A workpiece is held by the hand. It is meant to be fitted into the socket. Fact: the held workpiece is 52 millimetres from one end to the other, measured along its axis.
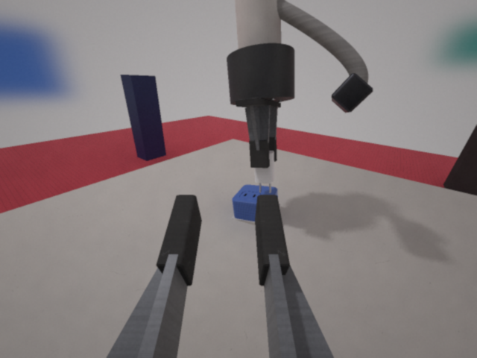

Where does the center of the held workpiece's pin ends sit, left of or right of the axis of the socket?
Right
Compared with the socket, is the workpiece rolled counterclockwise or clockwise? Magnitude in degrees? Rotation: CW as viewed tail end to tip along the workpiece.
Hard to tell from this view: somewhere between 30° clockwise and 13° counterclockwise. I'd look again from closer, or from another side.
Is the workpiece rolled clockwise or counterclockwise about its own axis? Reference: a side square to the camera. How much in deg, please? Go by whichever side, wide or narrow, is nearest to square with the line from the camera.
Can't tell exactly from this view: somewhere between 40° clockwise and 2° counterclockwise. A closer look or another angle would help.
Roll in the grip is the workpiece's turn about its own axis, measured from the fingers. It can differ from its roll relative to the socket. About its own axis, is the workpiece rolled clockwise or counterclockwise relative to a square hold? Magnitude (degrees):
Can't tell exactly from this view: somewhere between 5° clockwise and 37° counterclockwise. A closer look or another angle would help.
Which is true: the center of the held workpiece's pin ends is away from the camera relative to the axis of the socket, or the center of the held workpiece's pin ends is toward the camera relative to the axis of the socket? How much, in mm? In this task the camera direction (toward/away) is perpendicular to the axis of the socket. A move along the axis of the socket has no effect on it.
Hard to tell from this view: somewhere between 16.0 mm toward and 3.0 mm toward. A closer look or another angle would help.
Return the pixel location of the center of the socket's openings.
(249, 195)
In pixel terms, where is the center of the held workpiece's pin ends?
(265, 192)
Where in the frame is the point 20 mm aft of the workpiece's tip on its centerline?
(264, 177)
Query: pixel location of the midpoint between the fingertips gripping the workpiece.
(264, 163)
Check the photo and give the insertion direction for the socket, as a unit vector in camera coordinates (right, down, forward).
[0.10, 0.91, 0.39]
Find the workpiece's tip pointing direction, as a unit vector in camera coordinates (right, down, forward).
[0.08, 0.96, 0.27]
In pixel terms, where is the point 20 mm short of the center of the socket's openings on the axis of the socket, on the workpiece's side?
(248, 181)
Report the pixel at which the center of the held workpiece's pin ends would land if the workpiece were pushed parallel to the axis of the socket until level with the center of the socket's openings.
(265, 196)
